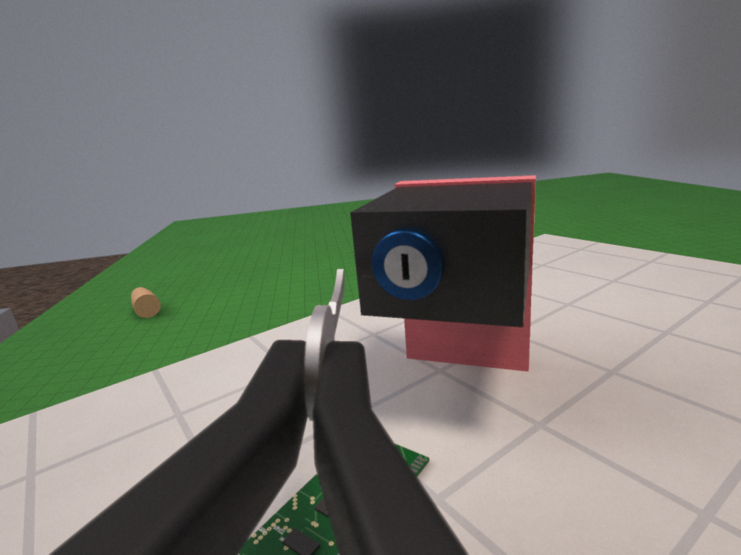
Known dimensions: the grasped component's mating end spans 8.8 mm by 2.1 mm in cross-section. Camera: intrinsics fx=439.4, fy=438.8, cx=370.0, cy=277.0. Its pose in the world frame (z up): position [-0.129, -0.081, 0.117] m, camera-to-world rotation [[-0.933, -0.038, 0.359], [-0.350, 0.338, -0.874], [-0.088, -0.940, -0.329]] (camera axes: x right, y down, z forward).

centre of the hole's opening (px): (405, 267)
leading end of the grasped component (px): (341, 276)
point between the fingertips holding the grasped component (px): (318, 373)
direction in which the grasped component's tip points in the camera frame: [0.05, -0.46, 0.89]
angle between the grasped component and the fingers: 6.5°
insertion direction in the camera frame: [0.35, -0.34, 0.87]
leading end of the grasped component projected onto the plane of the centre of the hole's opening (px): (344, 273)
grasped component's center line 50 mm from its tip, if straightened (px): (259, 343)
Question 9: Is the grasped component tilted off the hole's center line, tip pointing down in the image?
no
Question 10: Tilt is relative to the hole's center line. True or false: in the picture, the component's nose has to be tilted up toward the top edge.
False
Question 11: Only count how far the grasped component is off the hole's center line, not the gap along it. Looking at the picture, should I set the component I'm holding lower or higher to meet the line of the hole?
higher
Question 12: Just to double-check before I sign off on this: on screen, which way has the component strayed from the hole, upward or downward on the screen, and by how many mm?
Downward, 5 mm
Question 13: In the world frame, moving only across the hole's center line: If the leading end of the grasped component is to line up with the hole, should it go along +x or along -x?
-x
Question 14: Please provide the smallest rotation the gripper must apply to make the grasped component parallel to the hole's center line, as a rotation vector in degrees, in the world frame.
[8, 0, -17]
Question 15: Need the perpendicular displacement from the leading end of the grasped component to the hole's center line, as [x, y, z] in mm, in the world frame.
[-22.6, 0.0, 3.3]
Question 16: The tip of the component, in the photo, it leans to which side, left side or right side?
left
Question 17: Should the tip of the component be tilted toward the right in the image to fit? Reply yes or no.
yes
